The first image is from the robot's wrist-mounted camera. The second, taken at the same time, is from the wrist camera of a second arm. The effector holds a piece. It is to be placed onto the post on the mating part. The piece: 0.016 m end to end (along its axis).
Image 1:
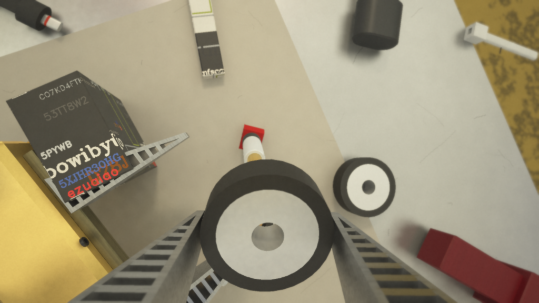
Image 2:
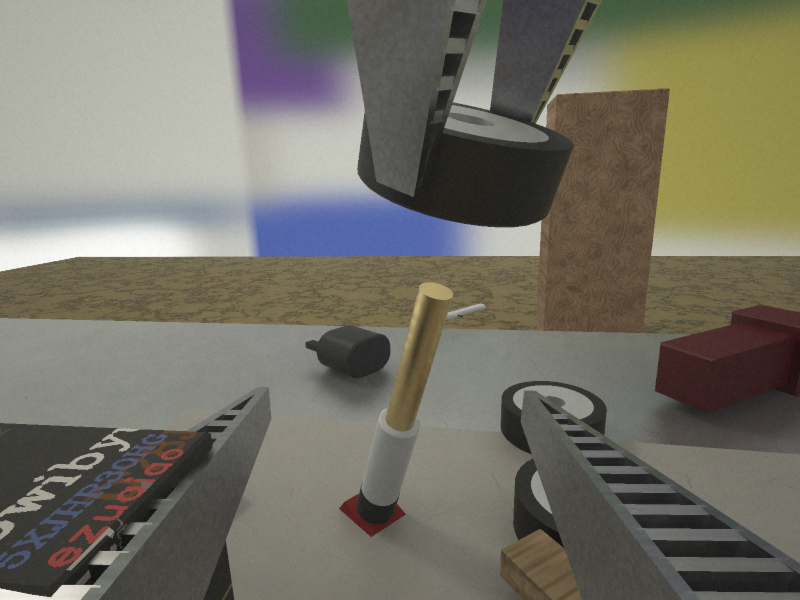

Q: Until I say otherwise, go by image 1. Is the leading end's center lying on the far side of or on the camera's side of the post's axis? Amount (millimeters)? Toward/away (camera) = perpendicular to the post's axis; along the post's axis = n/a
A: 3 mm to the camera's side

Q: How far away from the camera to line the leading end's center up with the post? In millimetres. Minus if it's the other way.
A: 3

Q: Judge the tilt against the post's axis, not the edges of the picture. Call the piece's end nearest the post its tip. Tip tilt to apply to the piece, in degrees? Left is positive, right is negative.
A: +3°

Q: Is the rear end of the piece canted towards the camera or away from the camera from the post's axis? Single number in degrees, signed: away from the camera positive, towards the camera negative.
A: -1

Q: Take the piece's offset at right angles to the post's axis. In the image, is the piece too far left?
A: No

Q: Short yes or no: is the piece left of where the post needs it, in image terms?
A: No
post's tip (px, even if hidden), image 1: (260, 192)
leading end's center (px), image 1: (265, 213)
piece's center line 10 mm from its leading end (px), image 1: (267, 227)
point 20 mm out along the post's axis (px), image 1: (263, 213)
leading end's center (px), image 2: (452, 188)
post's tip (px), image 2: (436, 290)
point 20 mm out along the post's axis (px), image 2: (456, 218)
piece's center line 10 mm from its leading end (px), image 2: (462, 145)
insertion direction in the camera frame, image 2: [-0.20, 0.85, 0.48]
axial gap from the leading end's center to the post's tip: 26 mm
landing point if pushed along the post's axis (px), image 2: (426, 285)
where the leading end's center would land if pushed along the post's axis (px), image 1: (260, 186)

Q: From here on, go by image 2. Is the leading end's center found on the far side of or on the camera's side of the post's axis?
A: far side
